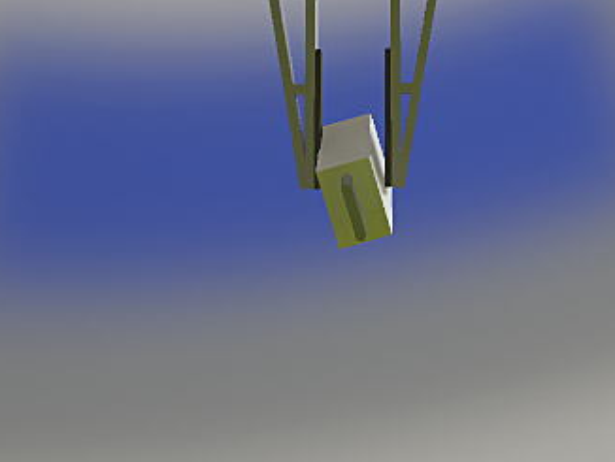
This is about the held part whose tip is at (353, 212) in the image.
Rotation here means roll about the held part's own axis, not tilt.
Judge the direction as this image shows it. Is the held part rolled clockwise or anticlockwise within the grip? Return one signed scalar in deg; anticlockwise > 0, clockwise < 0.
15
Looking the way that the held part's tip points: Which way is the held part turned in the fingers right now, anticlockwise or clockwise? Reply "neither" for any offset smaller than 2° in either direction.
clockwise
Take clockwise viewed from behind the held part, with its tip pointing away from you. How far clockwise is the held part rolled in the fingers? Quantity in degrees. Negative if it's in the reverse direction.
15
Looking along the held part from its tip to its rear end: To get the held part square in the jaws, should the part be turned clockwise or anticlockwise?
clockwise
